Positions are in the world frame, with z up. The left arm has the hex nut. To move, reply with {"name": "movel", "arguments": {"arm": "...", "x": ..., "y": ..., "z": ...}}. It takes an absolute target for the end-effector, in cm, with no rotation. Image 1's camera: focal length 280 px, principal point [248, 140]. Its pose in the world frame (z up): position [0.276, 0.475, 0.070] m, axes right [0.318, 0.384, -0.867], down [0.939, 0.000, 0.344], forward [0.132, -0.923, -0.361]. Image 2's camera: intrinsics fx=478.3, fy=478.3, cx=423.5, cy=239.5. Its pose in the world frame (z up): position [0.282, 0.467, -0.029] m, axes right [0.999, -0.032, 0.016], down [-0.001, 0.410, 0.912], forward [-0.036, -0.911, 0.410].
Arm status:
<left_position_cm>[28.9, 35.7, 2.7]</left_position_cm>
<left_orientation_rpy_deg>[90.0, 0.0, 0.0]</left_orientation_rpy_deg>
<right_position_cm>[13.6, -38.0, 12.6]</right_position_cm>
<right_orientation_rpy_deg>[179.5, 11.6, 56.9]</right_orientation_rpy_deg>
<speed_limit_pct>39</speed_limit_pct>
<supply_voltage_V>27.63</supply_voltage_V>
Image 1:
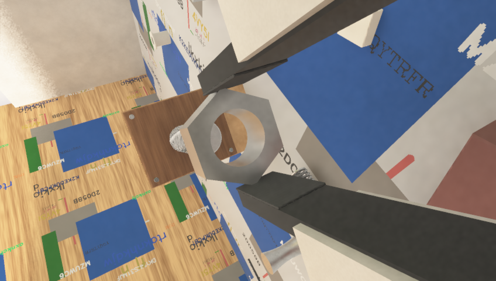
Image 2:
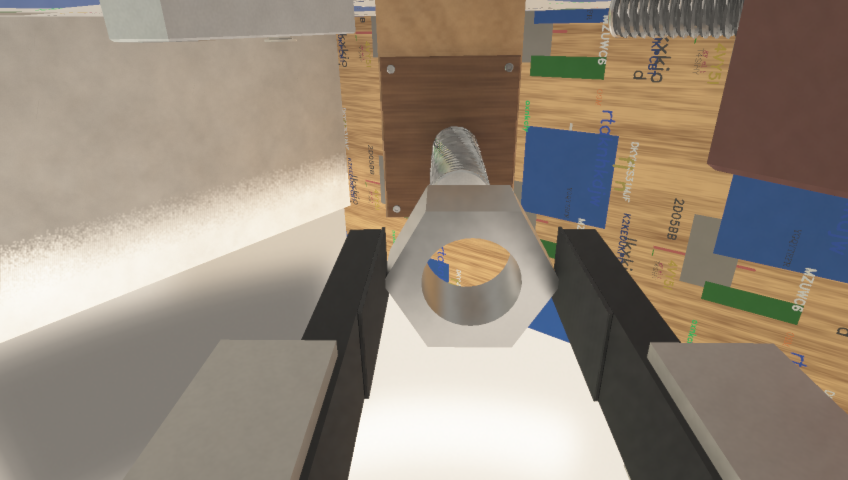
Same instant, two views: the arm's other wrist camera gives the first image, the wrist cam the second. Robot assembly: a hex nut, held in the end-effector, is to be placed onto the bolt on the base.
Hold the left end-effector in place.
{"name": "movel", "arguments": {"arm": "left", "x": 28.9, "y": 35.7, "z": 2.7}}

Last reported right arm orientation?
[179.5, 11.6, 56.9]

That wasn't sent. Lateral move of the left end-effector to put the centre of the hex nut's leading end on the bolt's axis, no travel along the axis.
{"name": "movel", "arguments": {"arm": "left", "x": 28.9, "y": 35.7, "z": 2.7}}
